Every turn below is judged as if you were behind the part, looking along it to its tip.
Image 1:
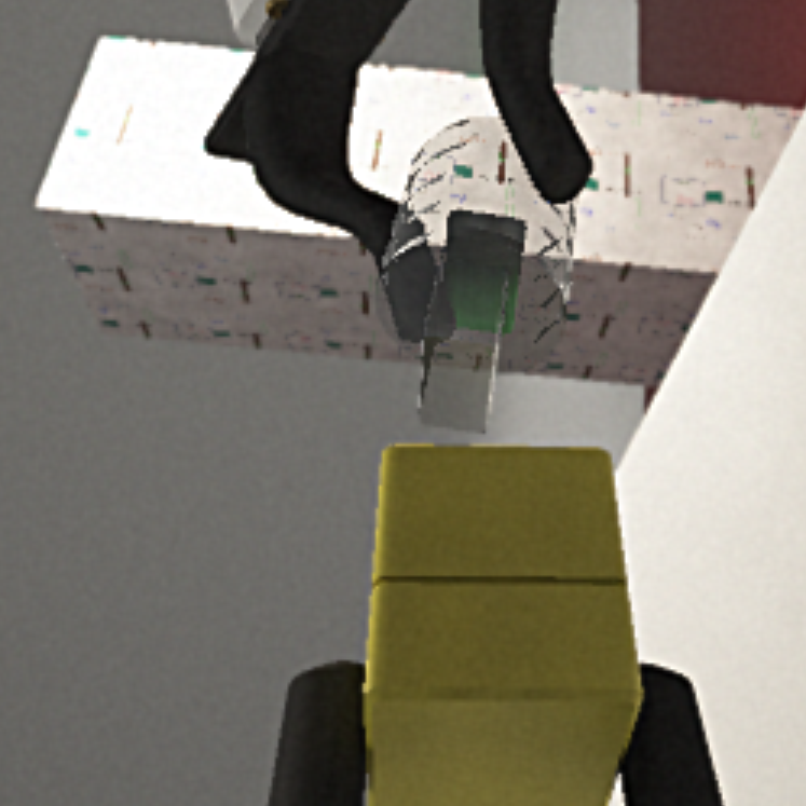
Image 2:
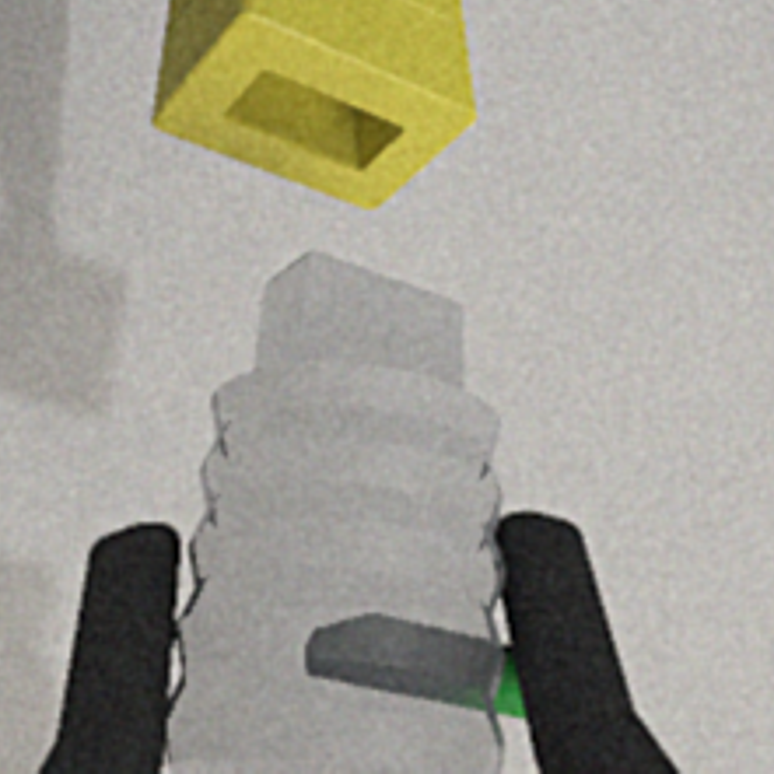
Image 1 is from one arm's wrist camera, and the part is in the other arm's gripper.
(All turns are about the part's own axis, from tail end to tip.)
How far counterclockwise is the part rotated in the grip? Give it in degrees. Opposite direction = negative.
-29
